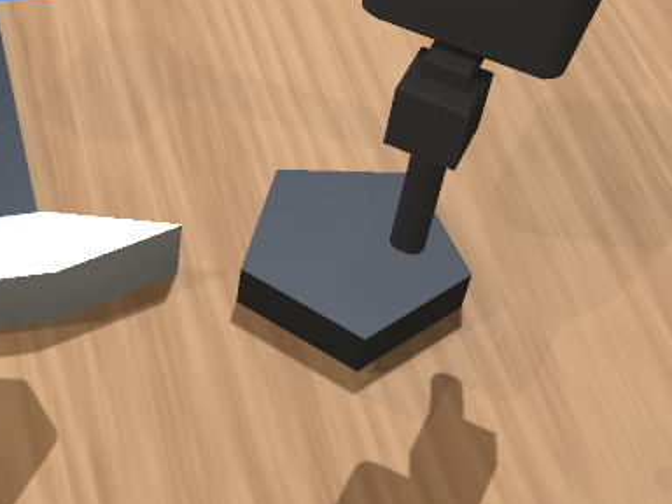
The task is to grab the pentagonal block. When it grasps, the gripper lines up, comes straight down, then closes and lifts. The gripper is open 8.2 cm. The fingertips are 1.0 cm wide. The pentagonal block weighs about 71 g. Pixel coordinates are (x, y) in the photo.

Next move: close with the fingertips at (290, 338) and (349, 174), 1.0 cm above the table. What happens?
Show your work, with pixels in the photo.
Way in: clear.
The fingers overlap it by 0.8 cm from their tips.
Width at the pads: 6.6 cm
Once gripped, the pads press on it about 20° from head-on.
Weight: about 71 g
Center of mass: (349, 259), 1.0 cm horizontally from the middle of where it's gripped
The pads can hold that.
Answer: It's held firmly, and lifts cleanly.
